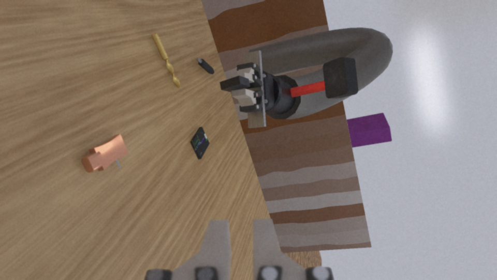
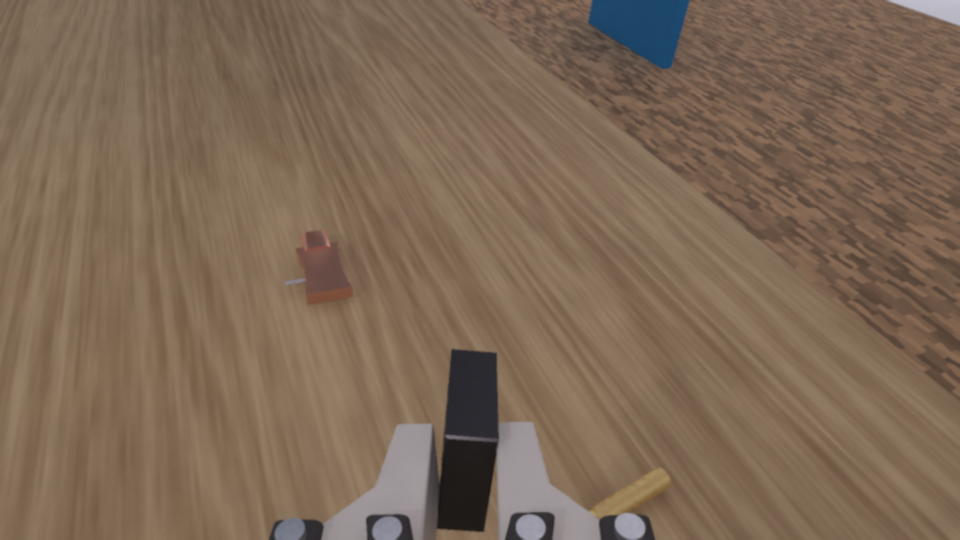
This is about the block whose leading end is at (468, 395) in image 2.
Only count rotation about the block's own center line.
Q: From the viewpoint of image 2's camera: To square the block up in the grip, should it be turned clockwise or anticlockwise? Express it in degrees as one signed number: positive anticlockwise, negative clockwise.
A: 7

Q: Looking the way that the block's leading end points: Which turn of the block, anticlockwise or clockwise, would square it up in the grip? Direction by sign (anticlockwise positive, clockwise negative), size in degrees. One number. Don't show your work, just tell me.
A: 7

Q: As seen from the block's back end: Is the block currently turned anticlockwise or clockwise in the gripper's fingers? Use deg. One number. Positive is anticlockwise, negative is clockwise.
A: -7
